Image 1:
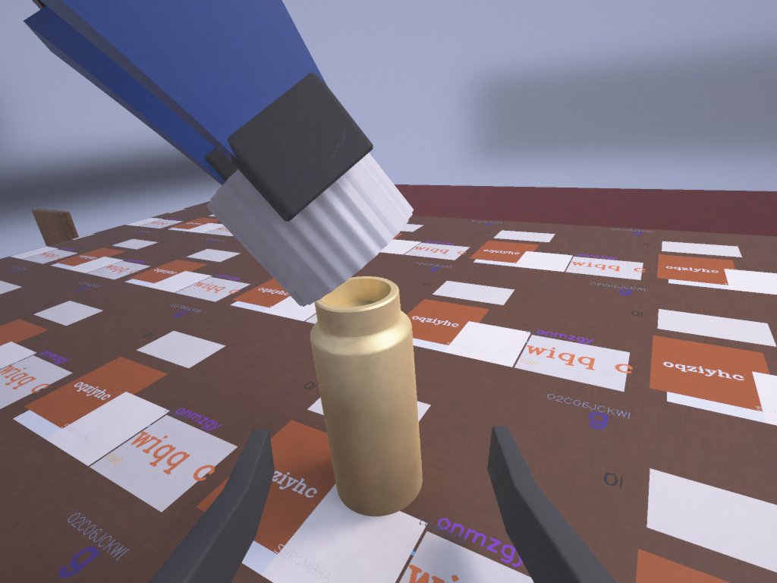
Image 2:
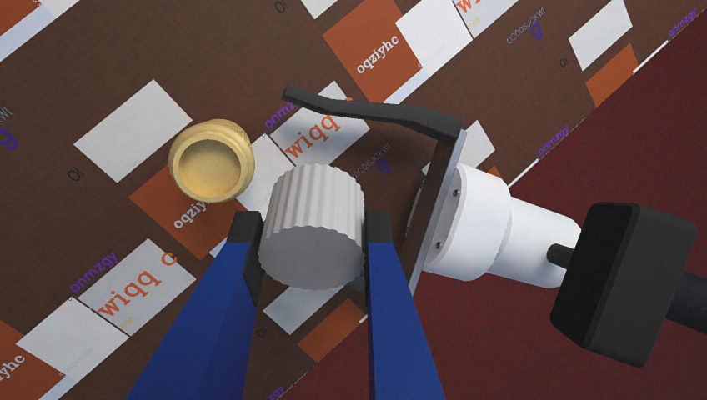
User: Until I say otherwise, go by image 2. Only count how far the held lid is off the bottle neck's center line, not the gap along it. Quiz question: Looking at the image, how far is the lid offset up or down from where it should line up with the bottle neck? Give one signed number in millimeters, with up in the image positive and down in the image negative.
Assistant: -10 mm
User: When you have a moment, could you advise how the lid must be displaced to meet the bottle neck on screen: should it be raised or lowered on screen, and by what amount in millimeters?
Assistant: Raised, 10 mm
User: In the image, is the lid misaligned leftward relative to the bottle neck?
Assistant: No
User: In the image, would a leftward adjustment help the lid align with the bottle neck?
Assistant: Yes
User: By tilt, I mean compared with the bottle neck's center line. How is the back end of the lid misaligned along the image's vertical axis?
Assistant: Tilted down
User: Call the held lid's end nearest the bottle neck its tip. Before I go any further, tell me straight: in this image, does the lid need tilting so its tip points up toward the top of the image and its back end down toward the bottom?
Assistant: No
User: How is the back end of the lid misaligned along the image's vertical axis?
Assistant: Tilted down
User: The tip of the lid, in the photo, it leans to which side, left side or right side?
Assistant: right
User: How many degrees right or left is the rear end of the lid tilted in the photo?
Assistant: 14° left.
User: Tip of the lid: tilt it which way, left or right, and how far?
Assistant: 14° to the left
